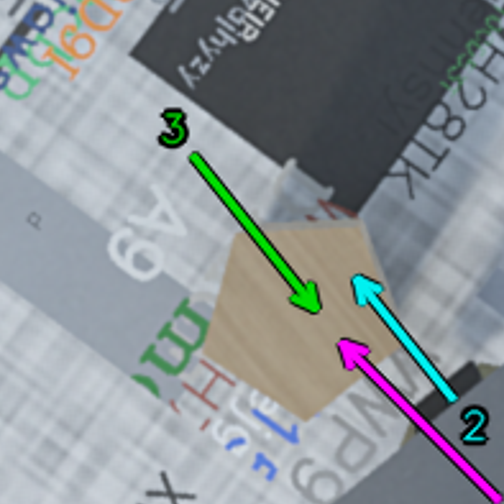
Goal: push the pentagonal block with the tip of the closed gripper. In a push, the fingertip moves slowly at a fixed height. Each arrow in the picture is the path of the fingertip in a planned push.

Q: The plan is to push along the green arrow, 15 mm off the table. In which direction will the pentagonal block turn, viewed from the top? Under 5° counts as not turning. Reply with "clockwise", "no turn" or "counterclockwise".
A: no turn
